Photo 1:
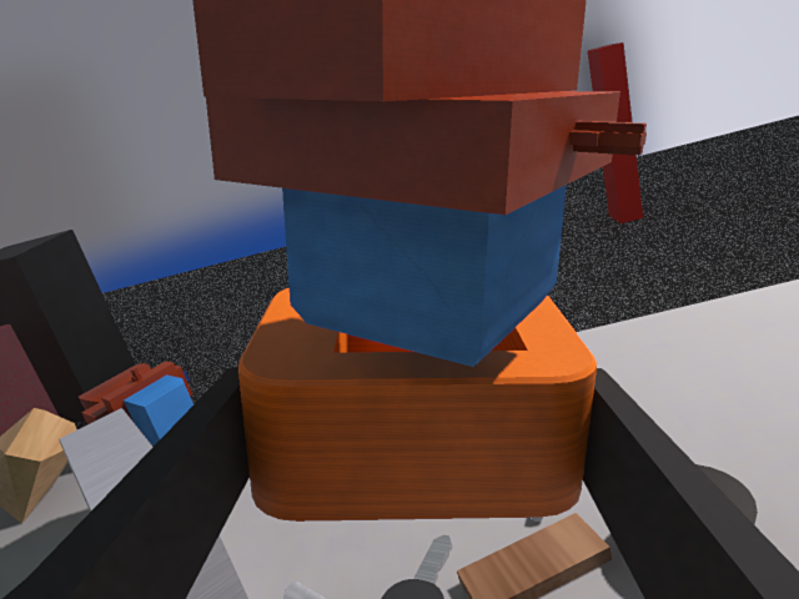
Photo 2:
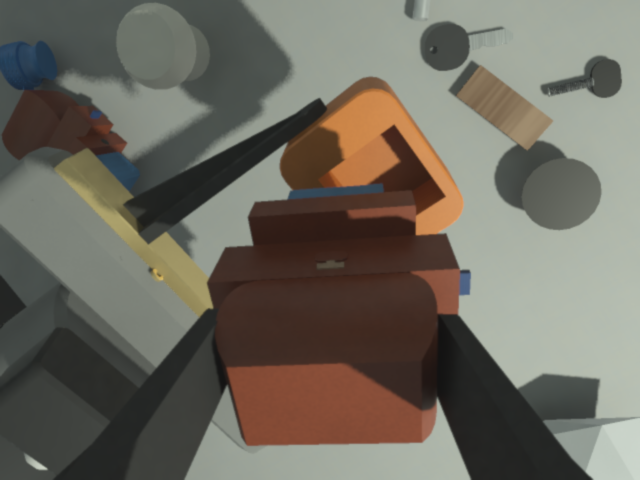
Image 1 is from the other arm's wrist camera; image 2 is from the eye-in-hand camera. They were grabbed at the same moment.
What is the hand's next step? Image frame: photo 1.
Roll the held part 32° counterclockwise, as seen from its tail end. Shift the held part 0.8 mm left and 16.9 mm away from the camera. Then slide it straight in.

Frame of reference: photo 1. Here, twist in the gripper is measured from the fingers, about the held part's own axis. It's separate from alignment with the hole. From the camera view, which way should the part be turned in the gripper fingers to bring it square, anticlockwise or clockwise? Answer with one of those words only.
clockwise

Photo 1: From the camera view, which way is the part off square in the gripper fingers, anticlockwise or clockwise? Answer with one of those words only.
anticlockwise
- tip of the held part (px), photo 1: (430, 312)
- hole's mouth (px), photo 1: (425, 315)
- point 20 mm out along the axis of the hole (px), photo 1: (426, 204)
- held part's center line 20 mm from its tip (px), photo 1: (433, 175)
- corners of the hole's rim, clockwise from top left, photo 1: (346, 288), (494, 287), (528, 350), (333, 352)
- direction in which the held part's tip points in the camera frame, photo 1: [0.00, 0.94, 0.35]
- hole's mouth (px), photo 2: (382, 188)
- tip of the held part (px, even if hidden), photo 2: (340, 224)
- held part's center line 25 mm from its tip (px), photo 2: (337, 263)
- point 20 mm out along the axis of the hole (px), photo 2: (385, 213)
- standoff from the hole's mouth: 7.2 mm
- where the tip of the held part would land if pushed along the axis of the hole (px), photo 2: (340, 215)
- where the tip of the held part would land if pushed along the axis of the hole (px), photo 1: (429, 356)

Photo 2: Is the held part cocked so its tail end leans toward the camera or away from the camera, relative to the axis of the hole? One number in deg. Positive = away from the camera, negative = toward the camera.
0
